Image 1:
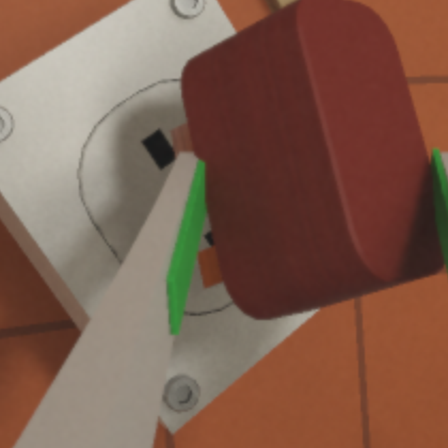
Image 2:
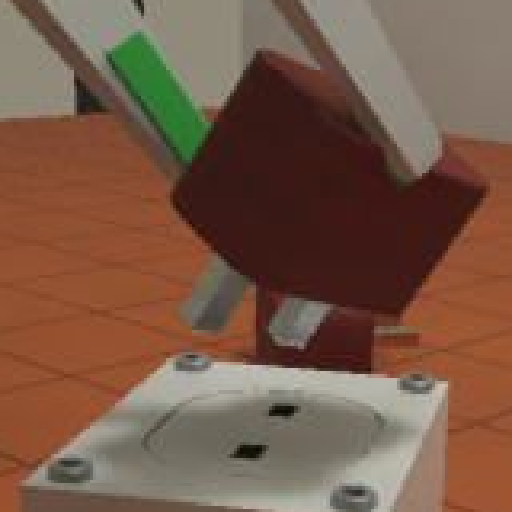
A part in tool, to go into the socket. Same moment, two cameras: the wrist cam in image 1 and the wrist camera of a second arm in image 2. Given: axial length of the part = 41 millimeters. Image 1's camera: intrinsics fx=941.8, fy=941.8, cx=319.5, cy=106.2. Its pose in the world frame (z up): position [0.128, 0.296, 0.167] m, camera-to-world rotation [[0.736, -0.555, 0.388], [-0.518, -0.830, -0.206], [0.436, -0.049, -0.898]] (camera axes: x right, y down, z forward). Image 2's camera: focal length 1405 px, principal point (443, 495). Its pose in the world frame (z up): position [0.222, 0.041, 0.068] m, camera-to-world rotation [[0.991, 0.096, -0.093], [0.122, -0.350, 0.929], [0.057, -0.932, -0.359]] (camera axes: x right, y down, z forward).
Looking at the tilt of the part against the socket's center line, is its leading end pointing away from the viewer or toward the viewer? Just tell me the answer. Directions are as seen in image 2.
away
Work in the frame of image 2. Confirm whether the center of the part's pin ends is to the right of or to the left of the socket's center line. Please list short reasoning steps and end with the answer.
Leading end at (242, 333), socket at (267, 430)
Gap along the axis ≈ 15.7 mm
Pushed straight in, it lands at (241, 424)
Its miss has a component of 25.4 px to the left
Scale that way ≈ 6.05 px/mm
Offset = 25.4 / 6.05 = 4.2 mm
Answer: left
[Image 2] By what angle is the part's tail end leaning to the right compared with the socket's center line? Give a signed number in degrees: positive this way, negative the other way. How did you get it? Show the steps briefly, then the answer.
Leading end at (242, 333)
30 mm back along its center line: (342, 181)
If it were straight, that would be at (243, 145)
The difference has a component of 98.8 px to the right
At about 6.45 px/mm, that's 98.8 / 6.45 = 15.3 mm
Its tail end leans asin(15.3 / 30) = 31° that way, so its leading end points to the left
Answer: 31
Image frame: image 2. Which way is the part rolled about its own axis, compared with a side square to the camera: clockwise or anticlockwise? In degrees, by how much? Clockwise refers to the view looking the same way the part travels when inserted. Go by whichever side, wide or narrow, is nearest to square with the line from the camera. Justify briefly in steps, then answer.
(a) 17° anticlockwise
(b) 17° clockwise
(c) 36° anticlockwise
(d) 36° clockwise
Across its leading end, its midline runs from (235, 325) to (249, 340)
Square to the camera, that would run from (231, 326) to (252, 339)
So it's rolled about 36° clockwise
Answer: d
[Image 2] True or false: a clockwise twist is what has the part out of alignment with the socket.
True
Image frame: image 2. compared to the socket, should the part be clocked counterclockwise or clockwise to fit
counterclockwise
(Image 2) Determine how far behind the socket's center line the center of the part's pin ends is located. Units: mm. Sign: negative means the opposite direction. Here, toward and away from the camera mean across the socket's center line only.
2.8
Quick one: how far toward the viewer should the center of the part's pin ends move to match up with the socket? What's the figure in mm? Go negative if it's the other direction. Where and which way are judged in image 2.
2.8
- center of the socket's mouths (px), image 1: (191, 196)
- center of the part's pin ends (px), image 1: (193, 208)
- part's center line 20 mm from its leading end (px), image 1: (275, 173)
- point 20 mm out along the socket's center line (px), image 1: (227, 200)
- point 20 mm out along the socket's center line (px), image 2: (268, 312)
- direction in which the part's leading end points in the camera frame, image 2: [-0.57, 0.75, 0.34]
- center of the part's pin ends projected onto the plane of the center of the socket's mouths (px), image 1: (166, 204)
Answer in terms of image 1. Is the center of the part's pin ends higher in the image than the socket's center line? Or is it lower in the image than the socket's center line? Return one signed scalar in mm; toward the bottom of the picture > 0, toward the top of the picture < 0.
2.1
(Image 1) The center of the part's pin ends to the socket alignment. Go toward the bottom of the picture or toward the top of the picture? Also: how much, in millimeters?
2.1 mm up
